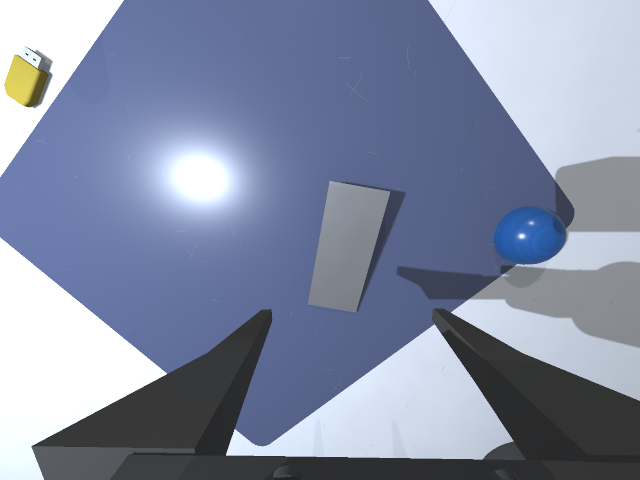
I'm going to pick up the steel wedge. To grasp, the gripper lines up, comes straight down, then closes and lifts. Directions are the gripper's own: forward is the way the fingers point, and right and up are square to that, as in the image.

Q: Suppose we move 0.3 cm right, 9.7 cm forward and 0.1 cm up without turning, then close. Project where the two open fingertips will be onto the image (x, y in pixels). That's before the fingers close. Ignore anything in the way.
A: (301, 252) and (385, 251)

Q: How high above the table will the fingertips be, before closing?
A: 1.5 cm

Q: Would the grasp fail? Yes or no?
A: Yes
